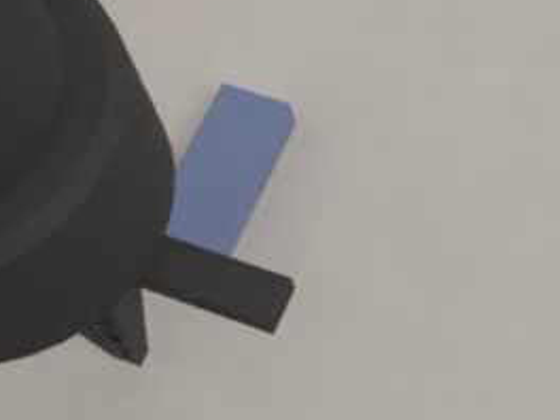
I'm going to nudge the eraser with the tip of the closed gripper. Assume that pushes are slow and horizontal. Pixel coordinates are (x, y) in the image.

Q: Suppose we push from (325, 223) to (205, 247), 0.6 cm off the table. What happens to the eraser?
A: It slides, and turns clockwise by about 20° (seen from above).
